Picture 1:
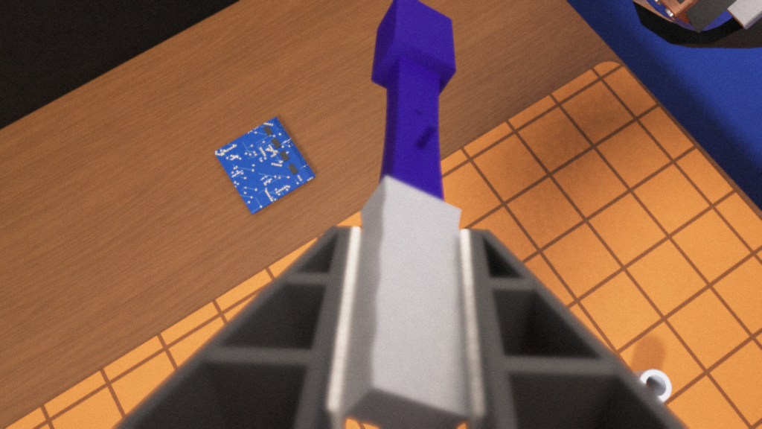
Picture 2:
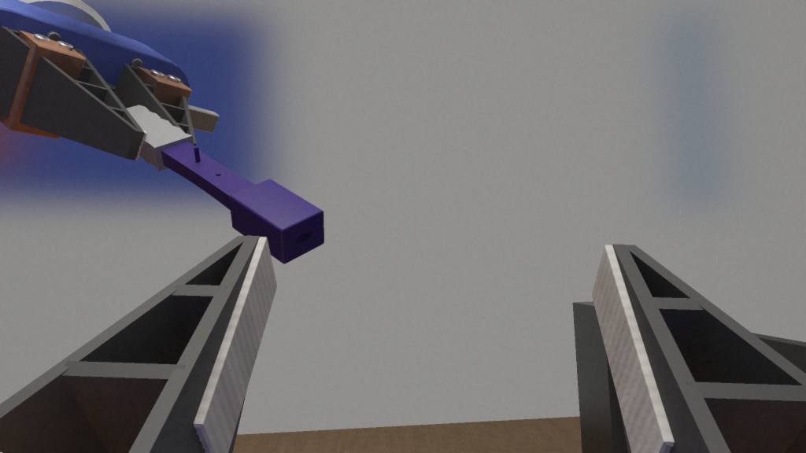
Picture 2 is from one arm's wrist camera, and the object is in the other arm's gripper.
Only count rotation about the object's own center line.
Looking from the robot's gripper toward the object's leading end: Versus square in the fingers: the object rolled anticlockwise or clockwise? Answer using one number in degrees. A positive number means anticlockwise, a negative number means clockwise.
-29.1
